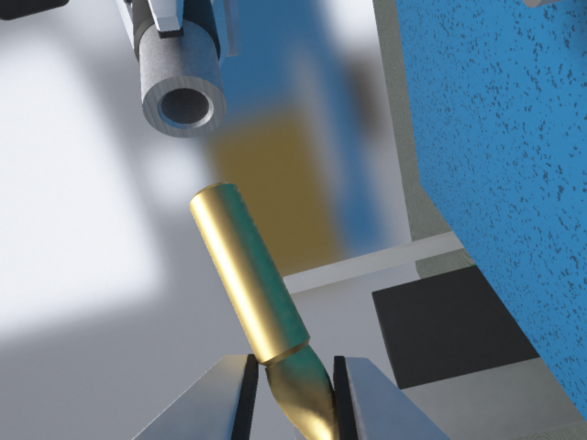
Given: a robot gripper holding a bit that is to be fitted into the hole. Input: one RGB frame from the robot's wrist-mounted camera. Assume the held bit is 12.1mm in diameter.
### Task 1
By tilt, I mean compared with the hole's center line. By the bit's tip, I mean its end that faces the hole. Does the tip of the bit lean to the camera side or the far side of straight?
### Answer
It leans to the camera side, by 12°.
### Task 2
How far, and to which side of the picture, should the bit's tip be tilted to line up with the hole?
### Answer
15° to the right
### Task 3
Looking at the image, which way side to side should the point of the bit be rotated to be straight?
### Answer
Right
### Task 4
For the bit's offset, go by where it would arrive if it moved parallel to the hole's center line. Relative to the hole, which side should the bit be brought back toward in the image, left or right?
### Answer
Left
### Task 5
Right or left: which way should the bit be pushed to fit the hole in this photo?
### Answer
It should be pushed to the left.
